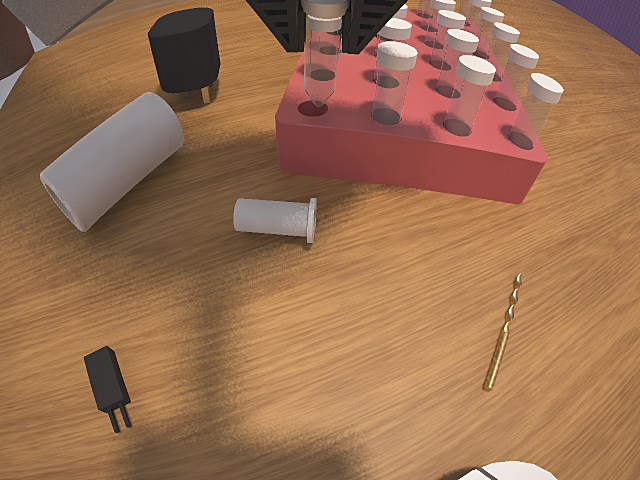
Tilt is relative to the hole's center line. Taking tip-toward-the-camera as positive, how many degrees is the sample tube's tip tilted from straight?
-18 degrees
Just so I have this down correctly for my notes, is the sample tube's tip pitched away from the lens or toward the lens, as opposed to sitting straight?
Away
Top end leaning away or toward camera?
toward
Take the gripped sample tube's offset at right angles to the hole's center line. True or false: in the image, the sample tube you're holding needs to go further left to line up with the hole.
True
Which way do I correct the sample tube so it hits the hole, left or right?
left
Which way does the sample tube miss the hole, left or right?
right
